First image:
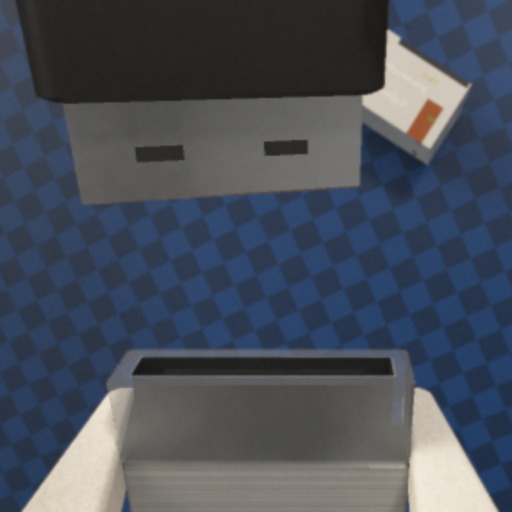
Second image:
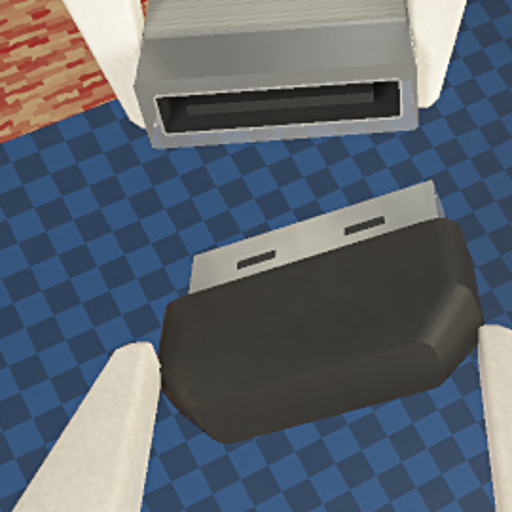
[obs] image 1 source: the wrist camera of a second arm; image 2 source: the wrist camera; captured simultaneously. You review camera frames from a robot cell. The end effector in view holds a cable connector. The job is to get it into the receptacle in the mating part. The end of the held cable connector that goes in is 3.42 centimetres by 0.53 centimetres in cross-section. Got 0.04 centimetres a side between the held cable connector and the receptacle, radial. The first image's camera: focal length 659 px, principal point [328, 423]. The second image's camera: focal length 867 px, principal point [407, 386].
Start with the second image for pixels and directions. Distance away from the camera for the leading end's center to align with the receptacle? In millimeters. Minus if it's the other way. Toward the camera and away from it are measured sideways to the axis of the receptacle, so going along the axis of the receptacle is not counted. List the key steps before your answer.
The second image: leading end at [317, 232], receptacle at [280, 107]
The first image: leading end at [224, 190], receptacle at [264, 366]
Let g be the gap along the axis, d the offset away from the second image's camera, and s the offset to the right in the second image
s ≈ 4.8 mm
In the second image it looks 15.9 mm out along the axis: 0.57 g + 0.82 d - 0.03 s = 15.9
In the first image it looks 22.3 mm out along the axis: 0.91 g + 0.41 d + 0.09 s = 22.3
Solving: g = 22.2 mm, d = 4.2 mm
Final answer: -4.2

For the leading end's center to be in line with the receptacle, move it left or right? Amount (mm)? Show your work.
Leading end at [317, 232], receptacle at [280, 107]
Gap along the axis ≈ 22.2 mm
Pushed straight in, it lands at [314, 132]
Its miss has a component of 32.8 px right
Scale that way ≈ 6.79 px/mm
Offset = 32.8 / 6.79 = 4.8 mm
Final answer: left, 4.8 mm

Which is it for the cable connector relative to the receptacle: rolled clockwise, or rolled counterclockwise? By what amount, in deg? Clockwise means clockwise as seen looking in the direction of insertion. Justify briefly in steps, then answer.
Across its leading end, its midline runs from [203, 268] to [438, 194]
Matched to the receptacle, that would run from [190, 241] to [443, 223]
So it's rolled about 17° counterclockwise
Final answer: counterclockwise, 17 deg

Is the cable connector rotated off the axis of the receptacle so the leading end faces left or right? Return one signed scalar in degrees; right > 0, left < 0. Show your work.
Leading end at [317, 232]
20 mm back along its center line: [317, 337]
If it were straight, that would be at [321, 345]
The difference has a component of 3.6 px left
At about 8.33 px/mm, that's 3.6 / 8.33 = 0.4 mm
Its back end leans asin(0.4 / 20) = 1° that way, so its leading end points right
Final answer: 1

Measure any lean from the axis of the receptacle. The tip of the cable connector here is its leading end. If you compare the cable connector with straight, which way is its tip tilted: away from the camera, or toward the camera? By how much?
Away from the camera, 4 degrees

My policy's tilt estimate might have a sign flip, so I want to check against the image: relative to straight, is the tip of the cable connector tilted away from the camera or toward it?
The tip is tilted away from the camera.

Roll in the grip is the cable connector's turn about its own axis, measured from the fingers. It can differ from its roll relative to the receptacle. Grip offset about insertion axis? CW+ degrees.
-17°
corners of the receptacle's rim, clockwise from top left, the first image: [142, 357], [390, 357], [394, 376], [130, 376]
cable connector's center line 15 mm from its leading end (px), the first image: [214, 55]
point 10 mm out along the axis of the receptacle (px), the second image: [280, 149]
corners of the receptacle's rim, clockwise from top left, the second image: [155, 97], [399, 79], [400, 116], [165, 133]
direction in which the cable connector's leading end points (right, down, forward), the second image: [-0.07, -0.75, 0.66]
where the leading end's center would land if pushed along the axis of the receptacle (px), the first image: [236, 352]
